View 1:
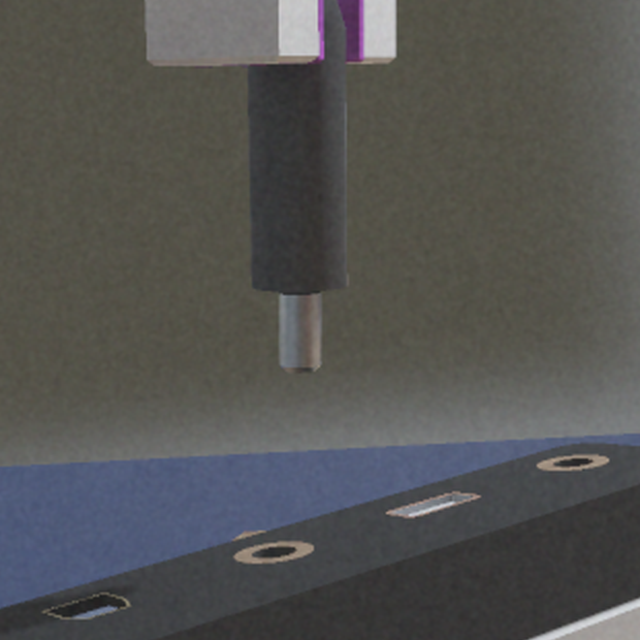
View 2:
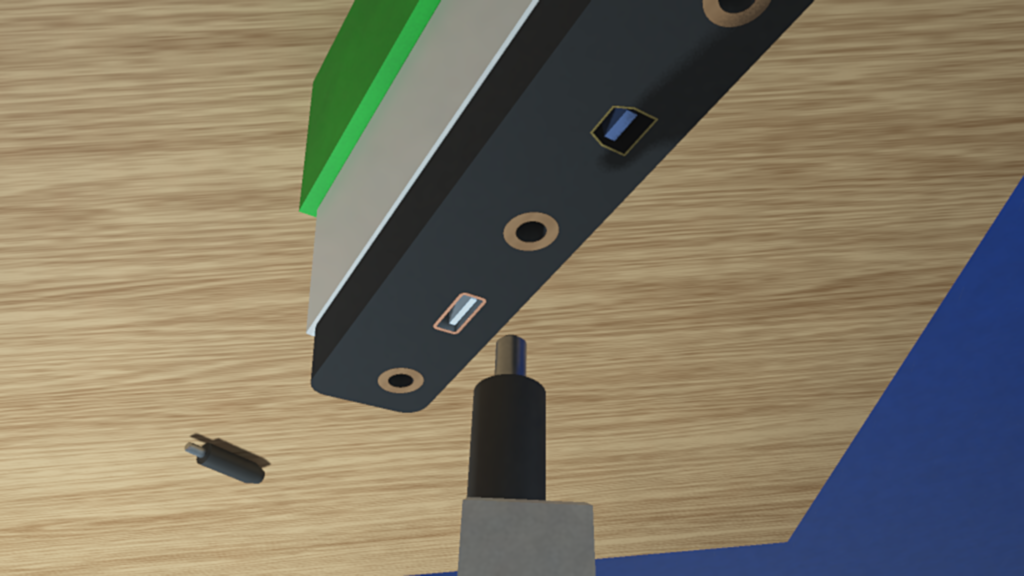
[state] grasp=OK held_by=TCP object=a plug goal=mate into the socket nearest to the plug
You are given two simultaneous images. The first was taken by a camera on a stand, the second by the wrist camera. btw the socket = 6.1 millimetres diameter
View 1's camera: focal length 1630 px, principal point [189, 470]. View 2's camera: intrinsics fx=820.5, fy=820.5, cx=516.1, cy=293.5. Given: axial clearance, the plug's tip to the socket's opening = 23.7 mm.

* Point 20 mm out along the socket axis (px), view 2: [542, 313]
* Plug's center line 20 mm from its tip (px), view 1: [298, 215]
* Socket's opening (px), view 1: [274, 552]
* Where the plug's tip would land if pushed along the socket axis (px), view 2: [501, 242]
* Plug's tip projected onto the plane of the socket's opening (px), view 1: [321, 546]
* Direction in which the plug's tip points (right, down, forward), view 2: [0.02, -0.78, 0.63]

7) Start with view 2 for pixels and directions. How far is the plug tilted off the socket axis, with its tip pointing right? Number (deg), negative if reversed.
6

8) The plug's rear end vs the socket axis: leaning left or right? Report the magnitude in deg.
Left, 6 degrees
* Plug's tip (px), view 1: [300, 370]

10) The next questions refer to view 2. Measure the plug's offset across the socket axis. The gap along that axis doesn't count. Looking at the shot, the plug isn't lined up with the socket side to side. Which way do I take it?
Right

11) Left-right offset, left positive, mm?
6.0 mm
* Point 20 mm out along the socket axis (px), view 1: [255, 405]
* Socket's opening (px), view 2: [531, 231]
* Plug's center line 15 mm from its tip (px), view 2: [509, 414]

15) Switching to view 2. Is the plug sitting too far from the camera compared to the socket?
Yes

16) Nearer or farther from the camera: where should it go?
nearer
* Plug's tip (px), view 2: [511, 340]
